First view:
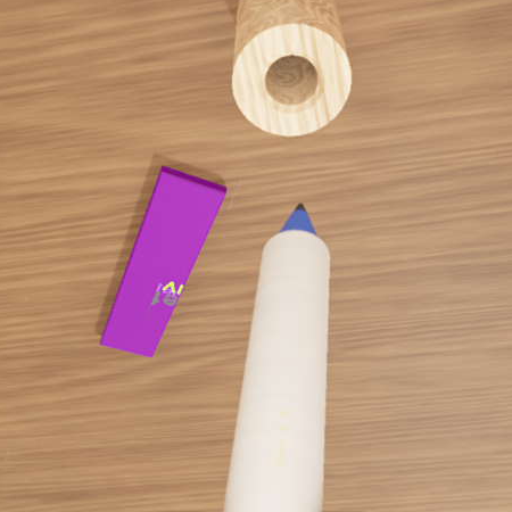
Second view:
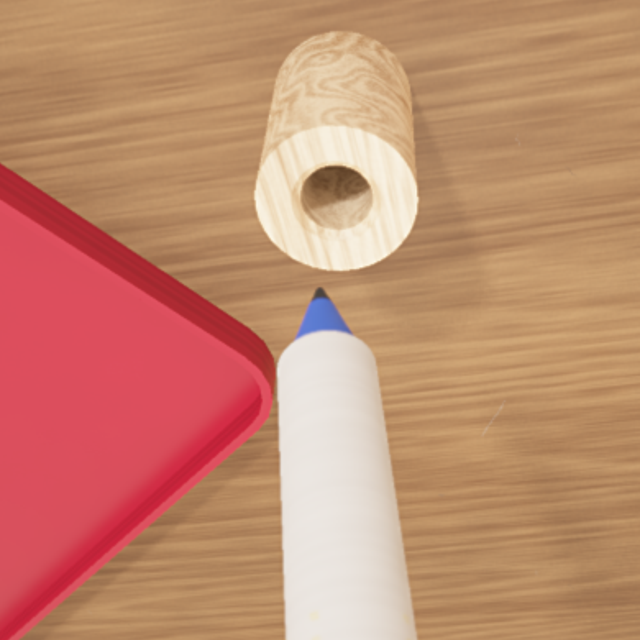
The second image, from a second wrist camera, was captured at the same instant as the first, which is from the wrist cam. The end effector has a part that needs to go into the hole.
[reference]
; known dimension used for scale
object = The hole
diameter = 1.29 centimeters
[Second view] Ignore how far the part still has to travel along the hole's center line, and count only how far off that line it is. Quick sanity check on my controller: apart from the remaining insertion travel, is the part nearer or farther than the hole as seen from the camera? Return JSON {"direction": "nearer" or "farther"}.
{"direction": "nearer"}
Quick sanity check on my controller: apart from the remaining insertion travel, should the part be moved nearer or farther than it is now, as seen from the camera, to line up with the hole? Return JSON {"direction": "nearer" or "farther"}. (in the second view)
{"direction": "farther"}
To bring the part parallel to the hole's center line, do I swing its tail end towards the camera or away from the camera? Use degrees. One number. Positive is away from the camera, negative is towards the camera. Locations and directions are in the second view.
-1
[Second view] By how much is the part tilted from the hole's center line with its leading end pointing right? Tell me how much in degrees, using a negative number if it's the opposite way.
-6
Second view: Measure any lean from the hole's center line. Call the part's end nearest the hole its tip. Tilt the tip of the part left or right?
Right
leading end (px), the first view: (300, 205)
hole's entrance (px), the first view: (291, 83)
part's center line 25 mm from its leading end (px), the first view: (293, 288)
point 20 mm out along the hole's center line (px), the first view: (294, 126)
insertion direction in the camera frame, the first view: [0.00, -0.70, 0.72]
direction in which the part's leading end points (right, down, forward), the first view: [0.10, -0.67, 0.73]
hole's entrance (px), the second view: (336, 202)
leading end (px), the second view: (319, 290)
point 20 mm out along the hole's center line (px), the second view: (332, 267)
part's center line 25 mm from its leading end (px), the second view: (331, 417)
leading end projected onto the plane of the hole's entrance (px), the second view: (330, 160)
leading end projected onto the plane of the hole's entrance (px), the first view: (294, 113)
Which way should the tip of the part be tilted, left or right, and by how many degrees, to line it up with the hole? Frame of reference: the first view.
Left, 6 degrees
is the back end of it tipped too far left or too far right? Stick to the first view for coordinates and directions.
left
